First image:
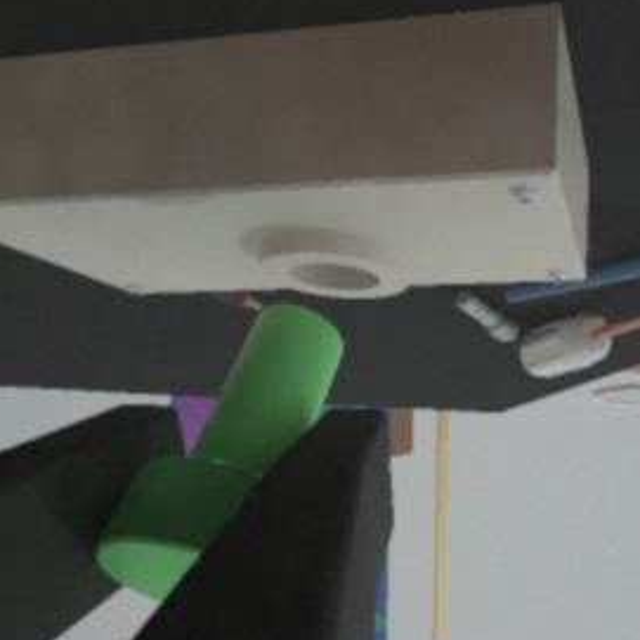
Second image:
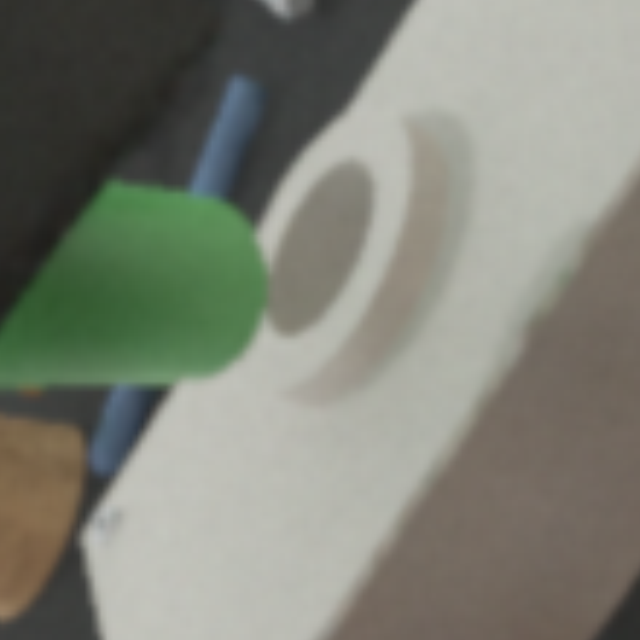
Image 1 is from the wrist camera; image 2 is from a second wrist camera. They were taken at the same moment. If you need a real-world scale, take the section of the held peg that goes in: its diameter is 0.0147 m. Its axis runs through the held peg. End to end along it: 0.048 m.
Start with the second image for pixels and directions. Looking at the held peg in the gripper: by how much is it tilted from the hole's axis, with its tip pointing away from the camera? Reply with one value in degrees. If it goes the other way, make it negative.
+33
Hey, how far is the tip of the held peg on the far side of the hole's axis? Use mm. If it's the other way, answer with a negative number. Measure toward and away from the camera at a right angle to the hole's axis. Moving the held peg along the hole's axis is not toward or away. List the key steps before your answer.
The second image: tip at [191, 288], hole at [318, 246]
The first image: tip at [300, 336], hole at [335, 277]
Let g be the gap along the axis, d the offset away from the second image's camera, and s the offset downward in the second image
s ≈ 7.5 mm
In the second image it looks 7.7 mm out along the axis: 0.91 g + 0.42 d - 0.01 s = 7.7
In the first image it looks -5.7 mm across the axis (right is positive): 0.72 d + 0.69 s = -5.7
Solving: g = 15.5 mm, d = -15.1 mm
=> -15.1
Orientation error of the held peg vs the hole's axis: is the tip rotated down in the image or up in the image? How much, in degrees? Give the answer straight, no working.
11° up
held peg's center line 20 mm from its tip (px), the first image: [261, 425]
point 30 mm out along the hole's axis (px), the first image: [333, 428]
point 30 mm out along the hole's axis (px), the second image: [11, 111]
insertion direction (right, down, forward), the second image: [0.75, 0.38, 0.54]
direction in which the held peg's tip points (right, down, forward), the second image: [0.40, 0.07, 0.91]
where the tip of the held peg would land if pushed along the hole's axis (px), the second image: [353, 354]
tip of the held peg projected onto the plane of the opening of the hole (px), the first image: [302, 247]
